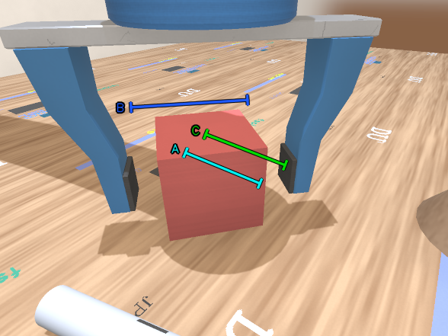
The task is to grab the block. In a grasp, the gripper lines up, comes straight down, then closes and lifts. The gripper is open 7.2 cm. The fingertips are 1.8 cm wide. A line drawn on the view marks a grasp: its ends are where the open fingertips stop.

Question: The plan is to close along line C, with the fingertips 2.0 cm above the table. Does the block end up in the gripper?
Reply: No.
